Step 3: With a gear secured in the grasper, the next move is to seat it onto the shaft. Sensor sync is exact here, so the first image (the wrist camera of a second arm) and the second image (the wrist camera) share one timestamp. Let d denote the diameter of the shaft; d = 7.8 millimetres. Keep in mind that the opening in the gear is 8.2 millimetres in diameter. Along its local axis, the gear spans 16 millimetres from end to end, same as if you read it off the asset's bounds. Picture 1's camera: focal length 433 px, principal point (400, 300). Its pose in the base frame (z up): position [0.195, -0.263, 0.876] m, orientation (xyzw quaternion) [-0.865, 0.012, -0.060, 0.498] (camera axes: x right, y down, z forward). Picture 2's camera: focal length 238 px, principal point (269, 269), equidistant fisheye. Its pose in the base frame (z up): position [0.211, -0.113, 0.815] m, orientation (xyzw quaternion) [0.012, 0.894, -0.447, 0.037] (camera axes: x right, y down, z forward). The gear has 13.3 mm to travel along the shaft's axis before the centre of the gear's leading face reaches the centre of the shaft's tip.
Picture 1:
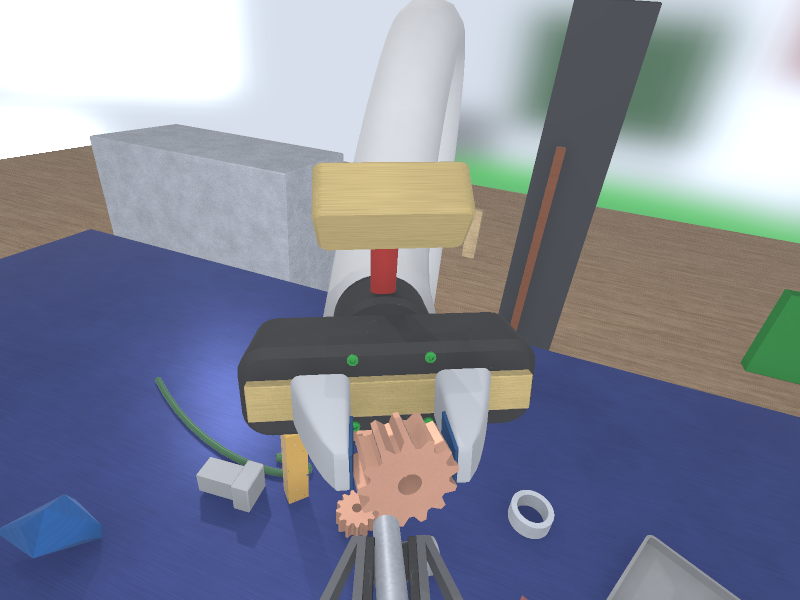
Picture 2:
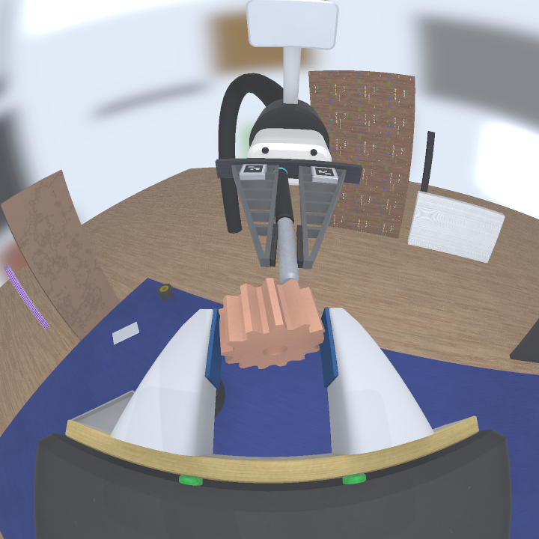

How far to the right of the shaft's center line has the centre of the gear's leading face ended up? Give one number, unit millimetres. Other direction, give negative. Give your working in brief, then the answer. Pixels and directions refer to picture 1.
Leading end at (409, 484), shaft at (385, 521)
Gap along the axis ≈ 13.3 mm
Pushed straight on, it lands at (415, 516)
Its miss has a component of 30.0 px right
Scale that way ≈ 3.36 px/mm
Offset = 30.0 / 3.36 = 8.9 mm
So: 8.9

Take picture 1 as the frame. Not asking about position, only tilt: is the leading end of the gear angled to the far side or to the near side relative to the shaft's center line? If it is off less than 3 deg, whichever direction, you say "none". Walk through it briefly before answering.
Leading end at (409, 484)
10 mm back along its center line: (402, 464)
If it were straight, that would be at (406, 464)
The difference has a component of 0.7 px to the near side
At about 2.36 px/mm, that's 0.7 / 2.36 = 0.3 mm
Its tail end leans asin(0.3 / 10) = 2° that way, so its leading end points to the far side
So: none

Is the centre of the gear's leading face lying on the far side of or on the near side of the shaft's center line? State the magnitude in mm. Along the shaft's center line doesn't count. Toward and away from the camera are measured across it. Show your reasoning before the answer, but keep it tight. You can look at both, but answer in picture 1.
Picture 1: leading end at (409, 484), shaft at (385, 521)
Picture 2: leading end at (267, 309), shaft at (289, 281)
Let g be the gap along the axis, d the offset away from picture 1's camera, and s the offset to the right in picture 1
s ≈ 8.9 mm
In picture 1 it looks 9.9 mm out along the axis: 0.72 g - 0.7 d + 0.03 s = 9.9
In picture 2 it looks 9.2 mm out along the axis: 0.79 g + 0.61 d - 0.13 s = 9.2
Solving: g = 13.2 mm, d = -0.2 mm
So: Near side, 0.2 mm

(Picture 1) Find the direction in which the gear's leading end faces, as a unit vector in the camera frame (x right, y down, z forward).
[0.25, 0.32, -0.91]

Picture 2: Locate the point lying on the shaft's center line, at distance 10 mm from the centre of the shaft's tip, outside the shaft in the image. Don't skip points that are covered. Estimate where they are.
(291, 302)

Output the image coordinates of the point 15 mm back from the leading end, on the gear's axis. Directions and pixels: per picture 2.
(274, 347)

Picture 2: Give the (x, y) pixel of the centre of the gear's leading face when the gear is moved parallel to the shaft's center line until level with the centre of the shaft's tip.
(267, 280)
